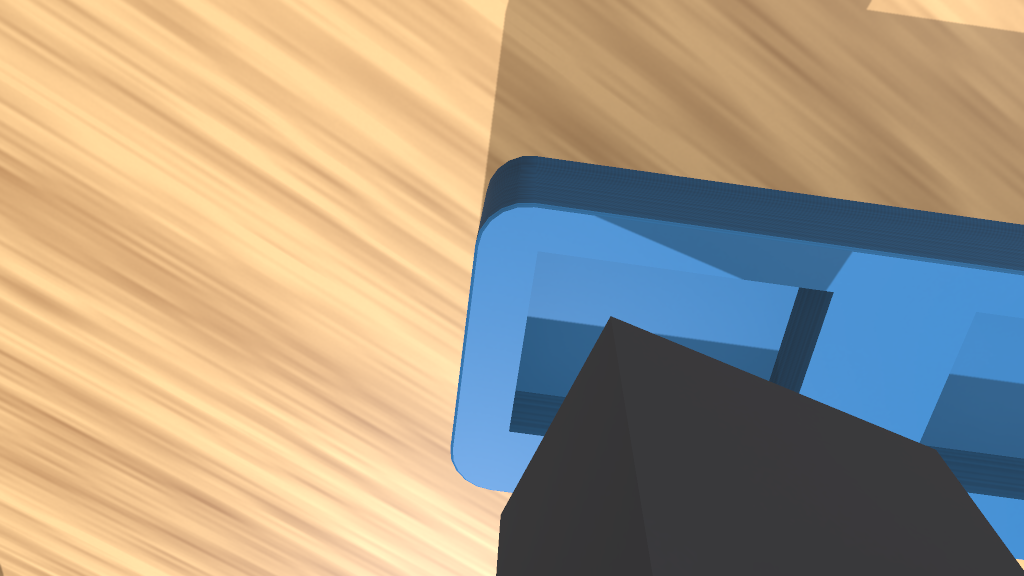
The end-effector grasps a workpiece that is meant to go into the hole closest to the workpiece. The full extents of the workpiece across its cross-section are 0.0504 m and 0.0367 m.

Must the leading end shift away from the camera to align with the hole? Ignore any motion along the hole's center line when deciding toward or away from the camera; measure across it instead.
No
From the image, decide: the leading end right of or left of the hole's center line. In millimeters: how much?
Right, 2.4 mm
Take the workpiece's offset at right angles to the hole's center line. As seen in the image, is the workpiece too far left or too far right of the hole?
Too far right
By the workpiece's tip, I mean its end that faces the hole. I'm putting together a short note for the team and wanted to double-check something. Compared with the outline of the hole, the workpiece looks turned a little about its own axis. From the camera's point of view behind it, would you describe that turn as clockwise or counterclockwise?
Clockwise
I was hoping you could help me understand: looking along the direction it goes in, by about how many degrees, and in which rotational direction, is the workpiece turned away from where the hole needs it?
16° clockwise
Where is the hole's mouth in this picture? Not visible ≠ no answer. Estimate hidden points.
(662, 365)
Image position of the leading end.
(710, 481)
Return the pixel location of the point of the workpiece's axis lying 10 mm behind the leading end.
(724, 529)
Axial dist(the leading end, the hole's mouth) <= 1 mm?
No
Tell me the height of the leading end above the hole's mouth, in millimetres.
31.7 mm
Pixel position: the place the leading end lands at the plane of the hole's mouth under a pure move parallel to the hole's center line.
(677, 368)
